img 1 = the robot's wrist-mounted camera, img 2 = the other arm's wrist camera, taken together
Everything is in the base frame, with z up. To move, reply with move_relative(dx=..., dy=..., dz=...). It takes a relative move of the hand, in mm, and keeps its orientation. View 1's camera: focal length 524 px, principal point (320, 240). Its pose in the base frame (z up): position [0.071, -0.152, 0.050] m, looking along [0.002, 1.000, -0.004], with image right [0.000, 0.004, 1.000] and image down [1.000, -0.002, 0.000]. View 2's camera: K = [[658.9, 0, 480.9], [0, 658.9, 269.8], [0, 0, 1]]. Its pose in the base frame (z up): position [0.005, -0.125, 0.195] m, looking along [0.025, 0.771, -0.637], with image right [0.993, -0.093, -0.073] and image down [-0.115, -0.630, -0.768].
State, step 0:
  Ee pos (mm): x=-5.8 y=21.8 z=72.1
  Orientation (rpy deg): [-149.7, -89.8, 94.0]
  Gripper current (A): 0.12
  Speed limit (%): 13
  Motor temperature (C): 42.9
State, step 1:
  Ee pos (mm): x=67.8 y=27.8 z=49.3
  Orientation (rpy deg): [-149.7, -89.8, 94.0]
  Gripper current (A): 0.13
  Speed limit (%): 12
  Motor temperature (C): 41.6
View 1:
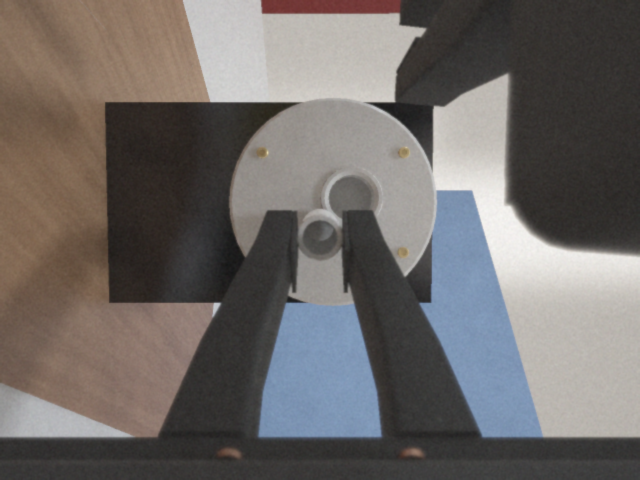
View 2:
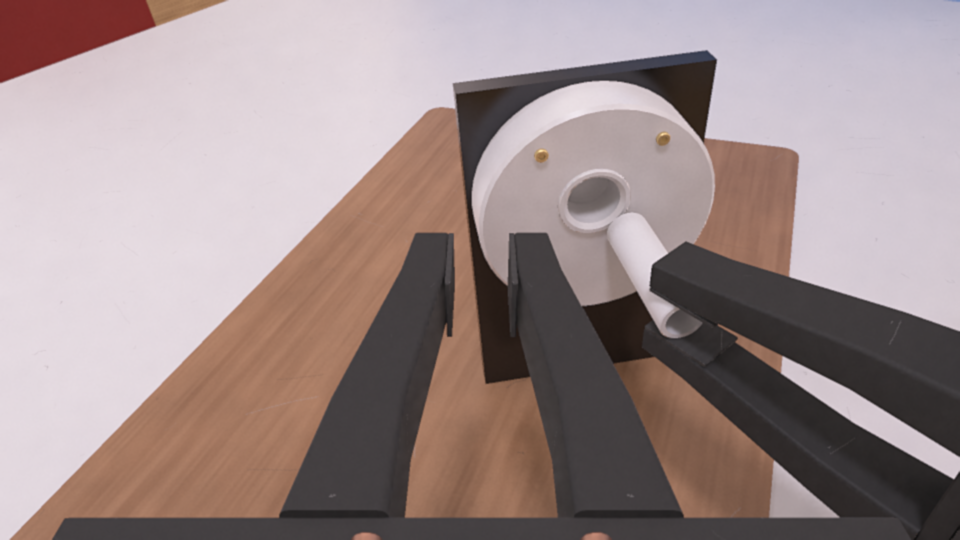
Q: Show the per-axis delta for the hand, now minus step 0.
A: x=73.6 y=6.0 z=-22.8
